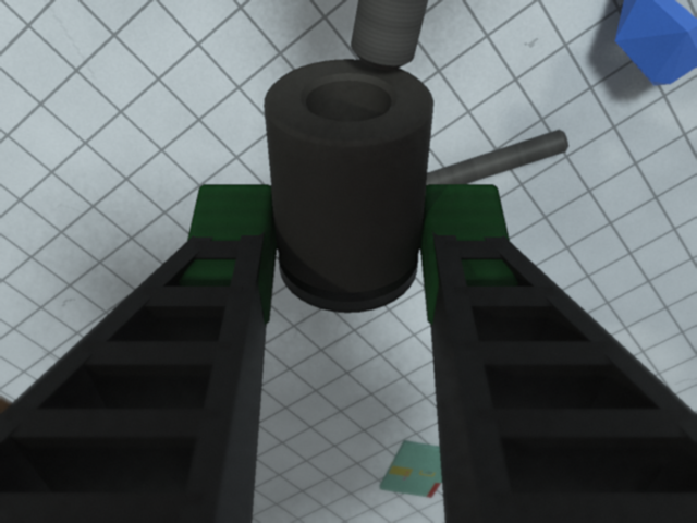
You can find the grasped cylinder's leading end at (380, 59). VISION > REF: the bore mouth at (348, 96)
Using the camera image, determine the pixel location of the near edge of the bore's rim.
(347, 118)
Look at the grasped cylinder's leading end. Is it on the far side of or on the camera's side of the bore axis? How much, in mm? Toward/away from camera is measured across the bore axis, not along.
far side, 5.8 mm
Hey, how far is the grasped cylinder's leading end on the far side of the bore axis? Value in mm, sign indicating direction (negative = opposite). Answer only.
+5.8
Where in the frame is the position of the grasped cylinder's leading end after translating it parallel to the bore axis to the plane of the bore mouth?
(380, 69)
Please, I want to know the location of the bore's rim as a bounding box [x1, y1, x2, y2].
[305, 75, 391, 118]
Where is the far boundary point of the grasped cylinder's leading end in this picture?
(380, 49)
